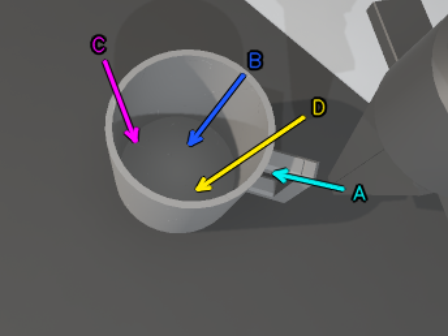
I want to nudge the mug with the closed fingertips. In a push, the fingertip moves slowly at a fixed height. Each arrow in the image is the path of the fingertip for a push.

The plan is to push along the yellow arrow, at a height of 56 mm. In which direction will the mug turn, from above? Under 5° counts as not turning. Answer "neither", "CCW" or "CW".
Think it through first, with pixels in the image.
The push goes from (303, 117) to (198, 189).
In the image, it goes mostly left.
The center of mass is at (190, 158). Projected to the push's height, it's at (194, 147).
The push's line passes below the center of mass.
Pushing left, below the center of mass, turns it clockwise.
Answer: CW
